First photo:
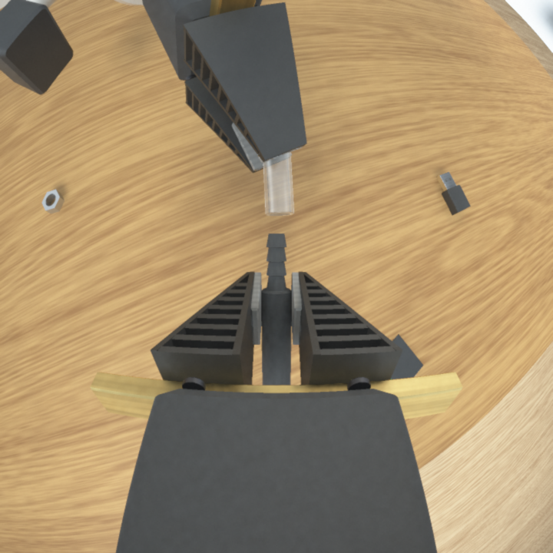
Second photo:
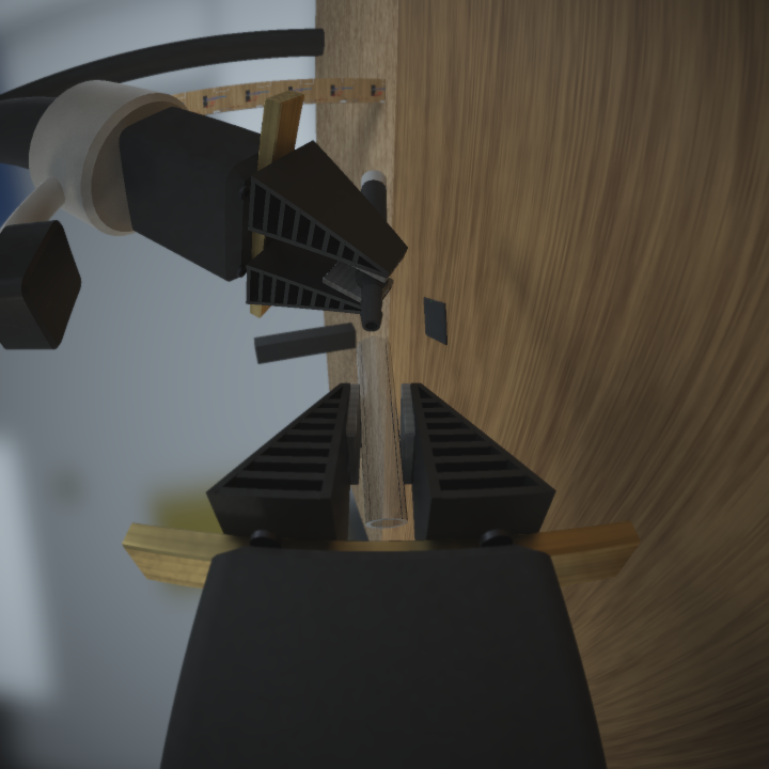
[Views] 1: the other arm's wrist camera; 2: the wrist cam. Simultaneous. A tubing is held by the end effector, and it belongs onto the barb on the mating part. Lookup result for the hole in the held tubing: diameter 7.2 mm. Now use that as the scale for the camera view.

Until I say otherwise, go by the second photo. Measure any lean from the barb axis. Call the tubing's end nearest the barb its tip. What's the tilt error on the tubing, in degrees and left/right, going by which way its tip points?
4° left
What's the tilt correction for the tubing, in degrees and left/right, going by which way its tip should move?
4° right
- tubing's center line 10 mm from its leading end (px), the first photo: [278, 185]
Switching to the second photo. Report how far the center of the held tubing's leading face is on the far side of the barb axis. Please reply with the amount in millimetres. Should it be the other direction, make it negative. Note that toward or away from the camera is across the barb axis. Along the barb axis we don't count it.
+1.4
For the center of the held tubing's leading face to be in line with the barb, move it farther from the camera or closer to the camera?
closer
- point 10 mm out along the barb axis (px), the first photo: [276, 203]
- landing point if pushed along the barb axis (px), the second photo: [373, 329]
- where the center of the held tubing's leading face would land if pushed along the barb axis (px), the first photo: [279, 233]
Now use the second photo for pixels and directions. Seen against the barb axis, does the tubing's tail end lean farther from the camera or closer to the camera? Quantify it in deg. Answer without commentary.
2 degrees closer
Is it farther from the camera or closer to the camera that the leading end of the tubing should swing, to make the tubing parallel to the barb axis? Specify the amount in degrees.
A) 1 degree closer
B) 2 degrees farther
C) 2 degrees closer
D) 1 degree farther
C
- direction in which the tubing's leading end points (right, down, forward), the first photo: [0.05, 1.00, 0.09]
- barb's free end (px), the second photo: [371, 326]
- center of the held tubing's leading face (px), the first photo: [279, 214]
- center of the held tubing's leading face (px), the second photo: [373, 346]
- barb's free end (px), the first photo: [276, 233]
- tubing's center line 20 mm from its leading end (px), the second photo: [378, 408]
